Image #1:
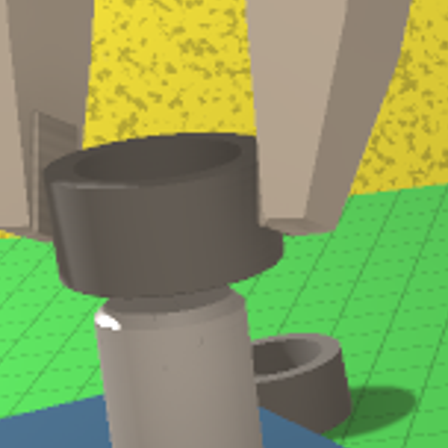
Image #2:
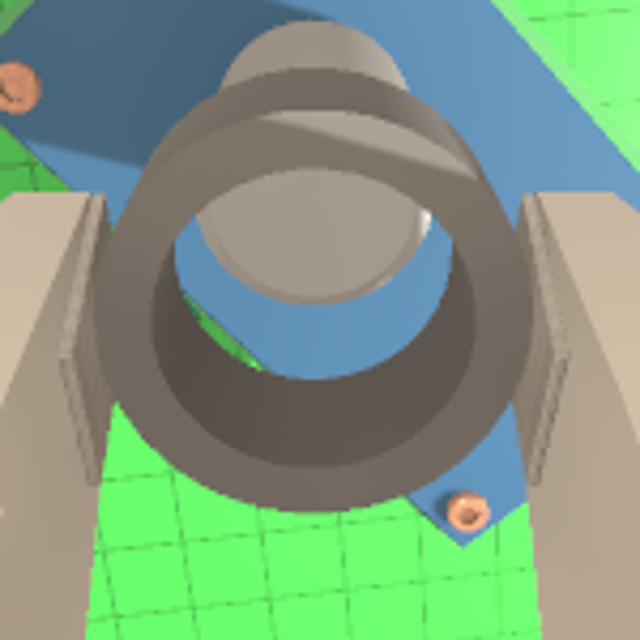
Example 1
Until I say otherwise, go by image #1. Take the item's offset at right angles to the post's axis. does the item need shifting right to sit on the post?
no

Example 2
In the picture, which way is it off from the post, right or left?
right

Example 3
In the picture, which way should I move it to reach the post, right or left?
left

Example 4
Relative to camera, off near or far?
Far

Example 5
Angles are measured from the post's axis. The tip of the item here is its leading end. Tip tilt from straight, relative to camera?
2° away from the camera.

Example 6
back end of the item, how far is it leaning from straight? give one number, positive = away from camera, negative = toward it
-2°
